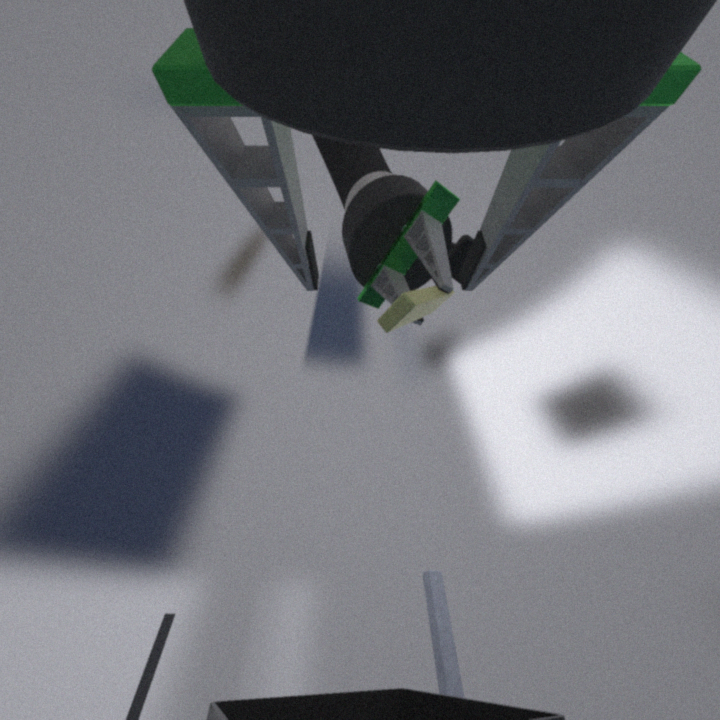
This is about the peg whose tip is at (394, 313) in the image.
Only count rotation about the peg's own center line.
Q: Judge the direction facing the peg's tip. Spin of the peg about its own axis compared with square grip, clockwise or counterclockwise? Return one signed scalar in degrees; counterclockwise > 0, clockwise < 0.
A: -6
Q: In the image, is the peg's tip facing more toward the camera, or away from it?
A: Toward
